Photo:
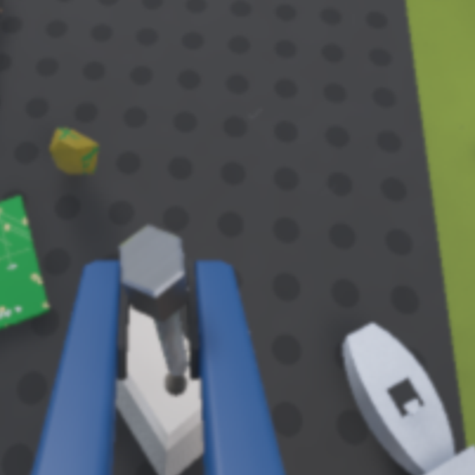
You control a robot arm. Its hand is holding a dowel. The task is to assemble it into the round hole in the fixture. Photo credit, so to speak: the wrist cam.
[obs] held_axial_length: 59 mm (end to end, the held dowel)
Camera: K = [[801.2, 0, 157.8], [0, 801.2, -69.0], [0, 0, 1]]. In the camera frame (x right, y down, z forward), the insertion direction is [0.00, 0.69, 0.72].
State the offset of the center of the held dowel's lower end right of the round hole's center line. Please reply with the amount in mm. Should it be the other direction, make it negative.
-0.1
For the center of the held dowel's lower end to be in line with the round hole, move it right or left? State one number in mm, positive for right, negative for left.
+0.1
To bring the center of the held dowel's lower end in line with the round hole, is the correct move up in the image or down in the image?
Up
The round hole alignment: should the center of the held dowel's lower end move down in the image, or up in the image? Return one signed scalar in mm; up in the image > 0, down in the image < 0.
+4.1
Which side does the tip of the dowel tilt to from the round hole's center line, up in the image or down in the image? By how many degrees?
Up, 3 deg
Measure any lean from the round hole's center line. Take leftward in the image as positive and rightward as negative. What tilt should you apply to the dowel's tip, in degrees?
5°
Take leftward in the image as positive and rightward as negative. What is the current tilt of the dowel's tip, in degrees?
-5°
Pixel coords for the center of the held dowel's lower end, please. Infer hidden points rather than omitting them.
(177, 363)
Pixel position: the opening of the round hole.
(175, 383)
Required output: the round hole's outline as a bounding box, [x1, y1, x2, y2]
[163, 369, 187, 396]
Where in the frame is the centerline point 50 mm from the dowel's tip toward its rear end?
(156, 279)
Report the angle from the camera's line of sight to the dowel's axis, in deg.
13 deg
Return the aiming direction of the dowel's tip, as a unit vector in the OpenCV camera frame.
[0.08, 0.66, 0.75]
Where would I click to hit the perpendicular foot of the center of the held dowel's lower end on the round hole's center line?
(177, 341)
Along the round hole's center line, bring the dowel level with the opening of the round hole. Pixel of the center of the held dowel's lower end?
(175, 403)
